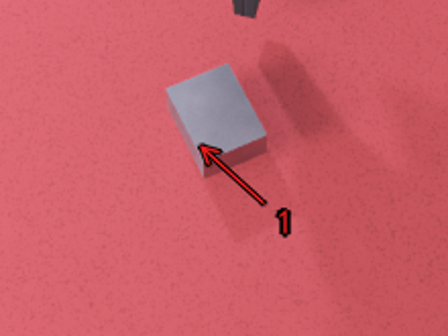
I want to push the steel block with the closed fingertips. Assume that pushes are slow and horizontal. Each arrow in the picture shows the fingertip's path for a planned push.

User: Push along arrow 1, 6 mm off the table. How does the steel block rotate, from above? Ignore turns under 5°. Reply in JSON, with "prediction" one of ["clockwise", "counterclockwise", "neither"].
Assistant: {"prediction": "clockwise"}
